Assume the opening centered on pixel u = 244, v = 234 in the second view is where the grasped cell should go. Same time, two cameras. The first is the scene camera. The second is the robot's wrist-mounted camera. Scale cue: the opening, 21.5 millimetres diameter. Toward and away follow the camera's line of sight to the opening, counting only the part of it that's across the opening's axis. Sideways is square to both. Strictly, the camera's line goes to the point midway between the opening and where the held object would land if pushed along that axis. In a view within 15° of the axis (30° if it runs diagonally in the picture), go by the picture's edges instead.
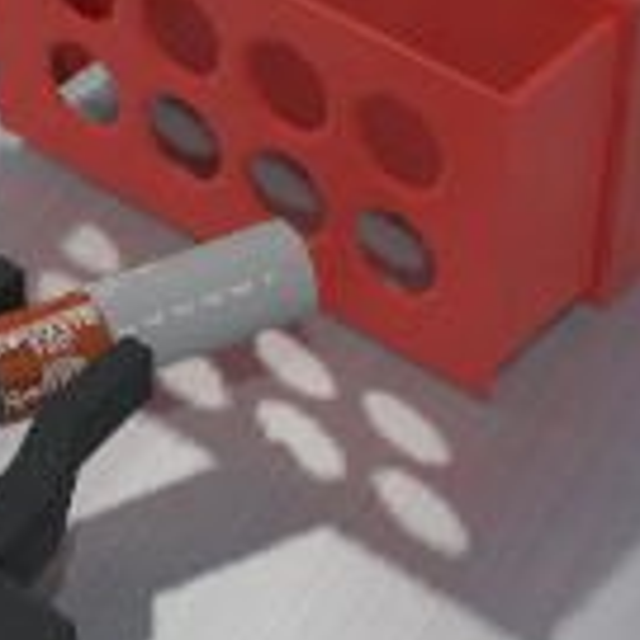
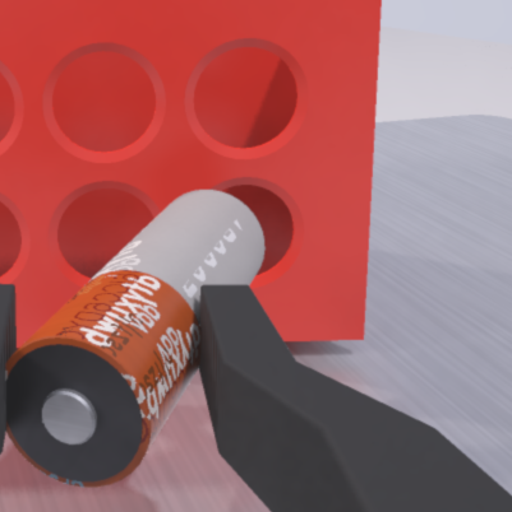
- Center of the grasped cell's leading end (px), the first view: (293, 266)
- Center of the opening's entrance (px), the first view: (392, 256)
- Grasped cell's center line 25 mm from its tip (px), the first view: (185, 305)
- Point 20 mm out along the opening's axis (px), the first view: (331, 307)
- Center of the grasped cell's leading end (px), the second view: (210, 241)
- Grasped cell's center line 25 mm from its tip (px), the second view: (172, 288)
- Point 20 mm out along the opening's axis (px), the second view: (260, 268)
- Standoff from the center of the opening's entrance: 20.4 mm
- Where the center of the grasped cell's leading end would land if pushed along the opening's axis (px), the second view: (198, 209)
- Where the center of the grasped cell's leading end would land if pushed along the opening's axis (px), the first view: (356, 215)

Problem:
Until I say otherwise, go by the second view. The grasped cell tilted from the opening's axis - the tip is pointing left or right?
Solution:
Right

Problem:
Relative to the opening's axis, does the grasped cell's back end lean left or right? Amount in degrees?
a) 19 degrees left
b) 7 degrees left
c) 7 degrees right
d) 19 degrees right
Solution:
a

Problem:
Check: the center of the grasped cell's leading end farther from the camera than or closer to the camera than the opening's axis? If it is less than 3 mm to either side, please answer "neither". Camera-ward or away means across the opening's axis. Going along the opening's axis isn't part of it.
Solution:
Closer

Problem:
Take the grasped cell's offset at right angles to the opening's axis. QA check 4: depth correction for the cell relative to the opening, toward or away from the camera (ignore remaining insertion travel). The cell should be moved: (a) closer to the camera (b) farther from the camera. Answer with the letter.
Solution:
b

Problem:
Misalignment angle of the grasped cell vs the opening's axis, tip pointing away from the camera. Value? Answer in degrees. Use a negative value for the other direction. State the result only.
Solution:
9

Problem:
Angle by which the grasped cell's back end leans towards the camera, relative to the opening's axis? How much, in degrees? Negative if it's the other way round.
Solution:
9
